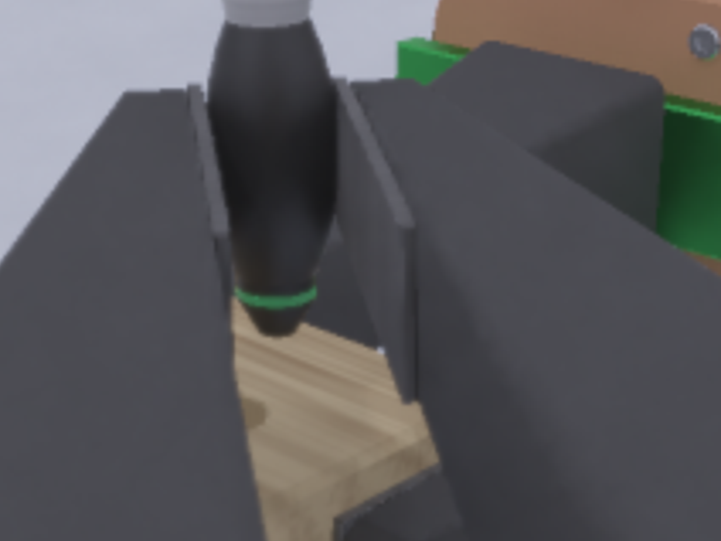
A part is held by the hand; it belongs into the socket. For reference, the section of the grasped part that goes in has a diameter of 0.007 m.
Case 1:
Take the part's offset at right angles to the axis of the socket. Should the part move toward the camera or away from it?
away

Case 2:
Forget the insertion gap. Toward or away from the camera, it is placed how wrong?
Too much toward the camera

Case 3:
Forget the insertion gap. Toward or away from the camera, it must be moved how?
Away from the camera

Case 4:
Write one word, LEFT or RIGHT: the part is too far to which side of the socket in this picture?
RIGHT

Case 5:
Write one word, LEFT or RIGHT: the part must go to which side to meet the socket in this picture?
LEFT

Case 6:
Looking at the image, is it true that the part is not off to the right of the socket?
No

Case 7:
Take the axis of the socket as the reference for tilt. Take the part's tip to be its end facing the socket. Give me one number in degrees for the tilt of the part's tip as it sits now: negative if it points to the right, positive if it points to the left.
-4°

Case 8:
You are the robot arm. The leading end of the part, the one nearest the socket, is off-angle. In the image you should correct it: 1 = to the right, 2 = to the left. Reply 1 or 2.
2

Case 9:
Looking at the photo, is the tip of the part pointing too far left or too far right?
It's pointing too far right.
